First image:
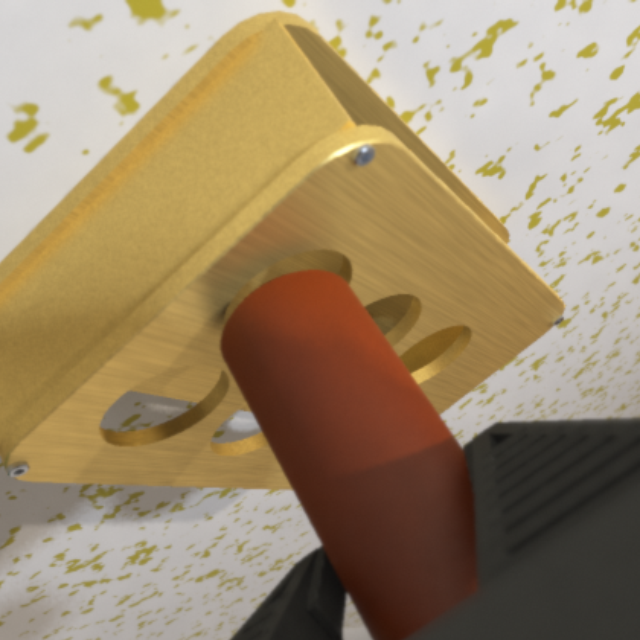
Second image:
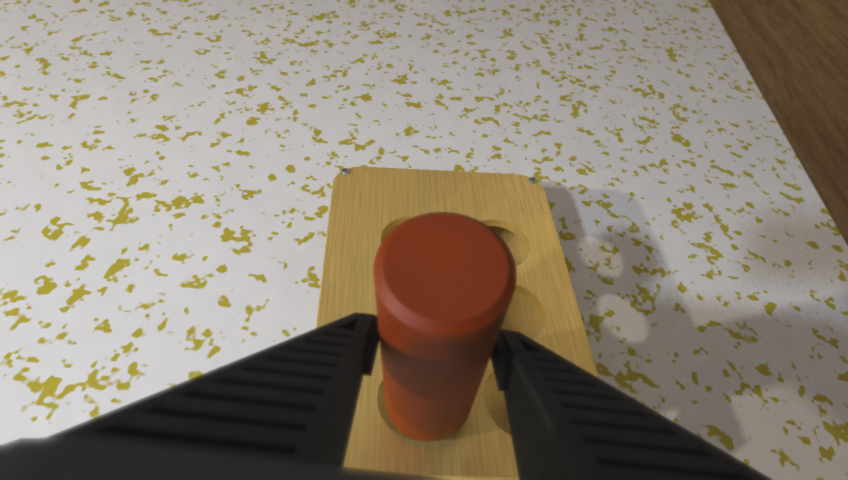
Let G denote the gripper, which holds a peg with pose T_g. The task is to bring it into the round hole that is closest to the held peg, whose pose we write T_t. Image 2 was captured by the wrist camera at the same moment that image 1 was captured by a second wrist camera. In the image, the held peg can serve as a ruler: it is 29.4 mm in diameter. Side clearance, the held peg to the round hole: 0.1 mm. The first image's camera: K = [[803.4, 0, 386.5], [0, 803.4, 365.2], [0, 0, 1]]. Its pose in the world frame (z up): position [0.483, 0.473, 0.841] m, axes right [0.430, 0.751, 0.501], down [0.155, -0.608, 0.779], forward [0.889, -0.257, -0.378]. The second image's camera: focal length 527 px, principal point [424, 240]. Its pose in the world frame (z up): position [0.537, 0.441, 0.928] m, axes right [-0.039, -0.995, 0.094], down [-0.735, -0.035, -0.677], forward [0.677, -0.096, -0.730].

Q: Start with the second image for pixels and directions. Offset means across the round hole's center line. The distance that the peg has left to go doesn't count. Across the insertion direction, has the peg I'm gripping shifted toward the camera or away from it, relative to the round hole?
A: It has shifted toward the camera.
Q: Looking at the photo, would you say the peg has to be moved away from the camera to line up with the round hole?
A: Yes
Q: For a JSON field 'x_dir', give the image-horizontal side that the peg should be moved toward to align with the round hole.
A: left
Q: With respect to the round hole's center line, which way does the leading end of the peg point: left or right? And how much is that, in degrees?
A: Right, 1.7°
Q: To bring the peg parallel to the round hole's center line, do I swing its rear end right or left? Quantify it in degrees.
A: Right, 1.7°
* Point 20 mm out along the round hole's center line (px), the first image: [335, 375]
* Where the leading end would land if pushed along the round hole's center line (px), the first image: [276, 305]
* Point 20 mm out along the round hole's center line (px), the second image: [425, 369]
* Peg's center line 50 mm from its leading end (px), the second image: [436, 338]
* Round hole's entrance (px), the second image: [420, 398]
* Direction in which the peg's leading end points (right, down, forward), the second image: [-0.03, 0.56, 0.83]
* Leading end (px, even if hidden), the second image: [428, 397]
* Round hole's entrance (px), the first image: [289, 299]
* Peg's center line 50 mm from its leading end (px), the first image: [405, 516]
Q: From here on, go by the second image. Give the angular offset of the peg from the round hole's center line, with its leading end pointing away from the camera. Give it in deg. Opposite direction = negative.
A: +9.4
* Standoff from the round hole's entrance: 0.0038 m
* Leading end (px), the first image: [285, 319]
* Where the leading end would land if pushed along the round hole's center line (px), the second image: [427, 402]
